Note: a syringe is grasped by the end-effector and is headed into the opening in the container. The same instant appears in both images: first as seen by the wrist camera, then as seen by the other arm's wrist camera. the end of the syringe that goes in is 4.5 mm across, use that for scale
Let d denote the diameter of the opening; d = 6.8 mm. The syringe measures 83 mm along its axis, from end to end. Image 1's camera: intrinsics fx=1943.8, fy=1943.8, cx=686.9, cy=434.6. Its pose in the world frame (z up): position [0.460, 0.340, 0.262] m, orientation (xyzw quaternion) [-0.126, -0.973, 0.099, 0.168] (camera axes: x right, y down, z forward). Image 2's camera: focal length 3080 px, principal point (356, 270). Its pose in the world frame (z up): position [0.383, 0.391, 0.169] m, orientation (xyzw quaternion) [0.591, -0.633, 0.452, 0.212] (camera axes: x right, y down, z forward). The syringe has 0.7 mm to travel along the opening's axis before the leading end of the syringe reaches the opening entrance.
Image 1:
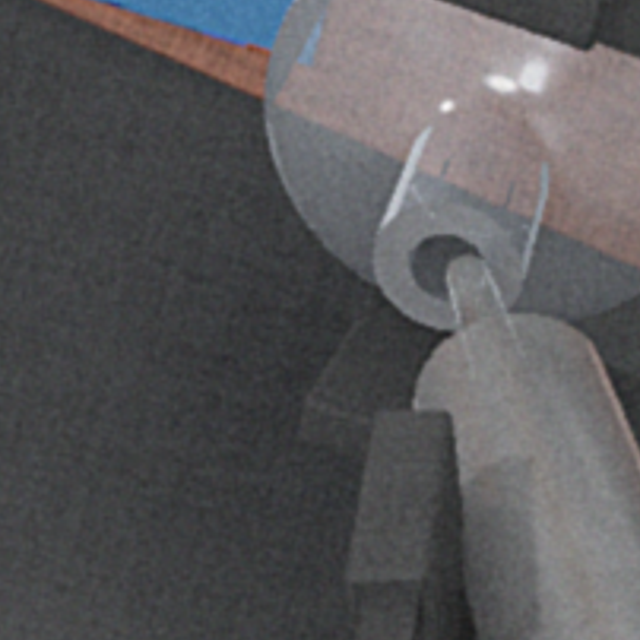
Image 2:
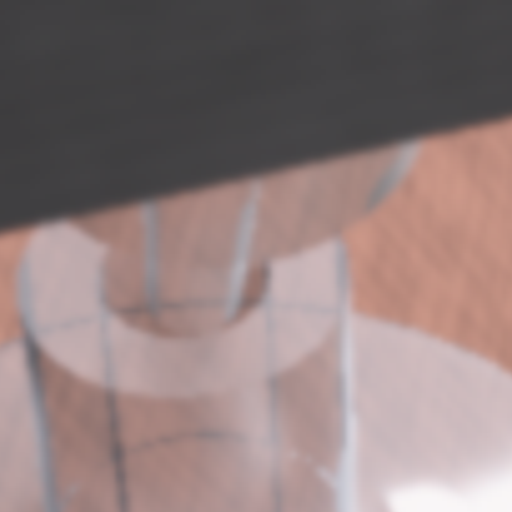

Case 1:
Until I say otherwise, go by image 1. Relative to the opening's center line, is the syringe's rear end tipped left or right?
Right
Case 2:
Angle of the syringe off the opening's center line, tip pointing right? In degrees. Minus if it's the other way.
-19
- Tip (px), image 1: (466, 273)
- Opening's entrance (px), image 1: (447, 267)
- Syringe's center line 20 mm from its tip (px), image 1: (513, 405)
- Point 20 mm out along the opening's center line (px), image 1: (402, 402)
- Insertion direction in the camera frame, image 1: [0.08, -0.60, 0.80]
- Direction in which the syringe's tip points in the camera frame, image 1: [-0.27, -0.58, 0.76]
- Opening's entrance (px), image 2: (183, 276)
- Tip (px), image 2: (193, 294)
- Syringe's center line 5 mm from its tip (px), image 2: (197, 238)
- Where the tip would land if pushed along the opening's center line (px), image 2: (194, 307)
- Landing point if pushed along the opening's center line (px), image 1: (468, 268)
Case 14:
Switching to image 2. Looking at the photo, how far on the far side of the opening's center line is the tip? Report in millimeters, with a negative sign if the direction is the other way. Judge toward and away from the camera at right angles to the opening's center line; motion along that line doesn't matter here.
-2
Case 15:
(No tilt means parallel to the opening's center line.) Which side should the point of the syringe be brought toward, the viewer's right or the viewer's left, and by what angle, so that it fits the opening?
The viewer's right, 3°
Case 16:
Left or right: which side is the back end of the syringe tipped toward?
Right
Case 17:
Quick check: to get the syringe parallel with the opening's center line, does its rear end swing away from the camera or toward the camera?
Away
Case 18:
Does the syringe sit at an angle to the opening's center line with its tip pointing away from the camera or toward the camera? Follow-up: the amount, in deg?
20° away
